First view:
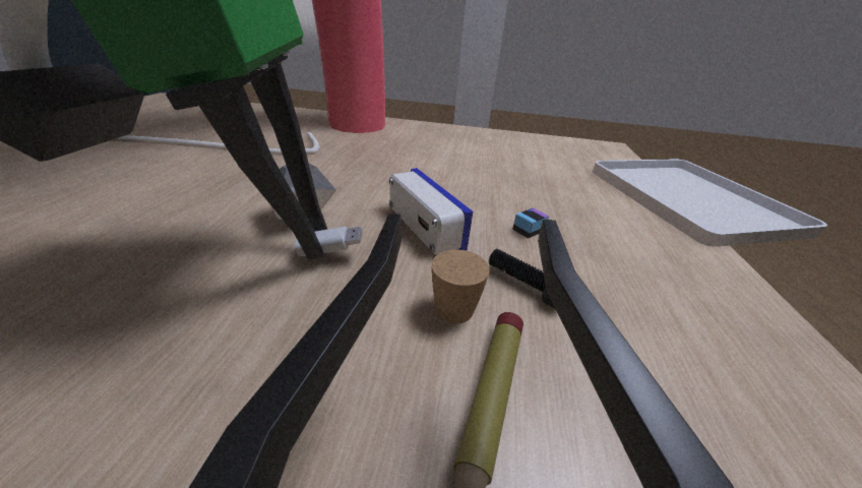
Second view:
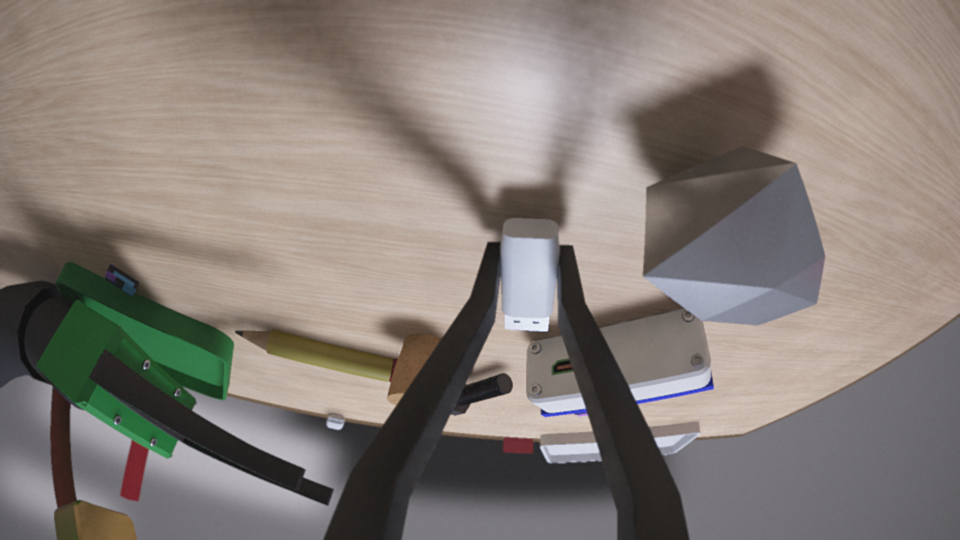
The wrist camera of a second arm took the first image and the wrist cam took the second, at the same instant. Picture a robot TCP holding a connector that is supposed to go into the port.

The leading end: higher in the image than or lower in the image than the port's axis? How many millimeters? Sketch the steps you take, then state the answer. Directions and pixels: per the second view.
Leading end at x=526, y=325, port at x=569, y=365
Gap along the axis ≈ 44.7 mm
Pushed straight in, it lands at x=569, y=368
Its miss has a component of 3.4 px down in the image
Scale that way ≈ 2.17 px/mm
Offset = 3.4 / 2.17 = 1.6 mm
Answer: 1.6 mm lower

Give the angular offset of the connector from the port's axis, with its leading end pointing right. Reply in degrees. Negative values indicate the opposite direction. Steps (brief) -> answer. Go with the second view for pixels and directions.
Leading end at x=526, y=325
30 mm back along its center line: x=529, y=256
If it were straight, that would be at x=481, y=280
The difference has a component of 44.7 px right
At about 3.38 px/mm, that's 44.7 / 3.38 = 13.2 mm
Its rear end leans asin(13.2 / 30) = 26° that way, so its leading end points left
Answer: -26

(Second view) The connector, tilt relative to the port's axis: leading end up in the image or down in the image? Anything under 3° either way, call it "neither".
down
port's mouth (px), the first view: x=423, y=223
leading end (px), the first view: x=360, y=235
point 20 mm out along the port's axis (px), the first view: x=396, y=229
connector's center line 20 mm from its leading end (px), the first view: x=329, y=240
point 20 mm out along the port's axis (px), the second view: x=552, y=348
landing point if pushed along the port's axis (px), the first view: x=423, y=221

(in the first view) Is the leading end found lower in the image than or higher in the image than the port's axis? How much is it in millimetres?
1.3 mm higher

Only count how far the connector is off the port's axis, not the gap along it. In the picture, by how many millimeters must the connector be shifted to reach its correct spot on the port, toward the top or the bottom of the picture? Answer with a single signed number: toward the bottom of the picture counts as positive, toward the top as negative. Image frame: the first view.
+1.3 mm

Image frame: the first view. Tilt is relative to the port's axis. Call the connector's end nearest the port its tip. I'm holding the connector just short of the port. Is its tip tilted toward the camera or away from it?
Toward the camera.

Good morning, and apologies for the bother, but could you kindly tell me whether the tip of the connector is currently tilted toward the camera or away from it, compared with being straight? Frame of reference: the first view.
Toward
